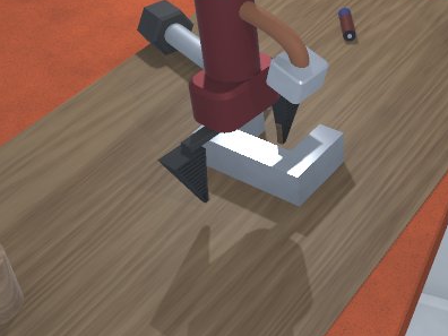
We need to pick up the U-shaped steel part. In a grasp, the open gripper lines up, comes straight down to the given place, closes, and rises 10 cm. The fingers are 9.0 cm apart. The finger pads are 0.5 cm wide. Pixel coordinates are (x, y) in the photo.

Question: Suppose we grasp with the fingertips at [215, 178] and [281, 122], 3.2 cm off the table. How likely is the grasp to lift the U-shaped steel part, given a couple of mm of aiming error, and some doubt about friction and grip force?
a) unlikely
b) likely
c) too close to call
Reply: c
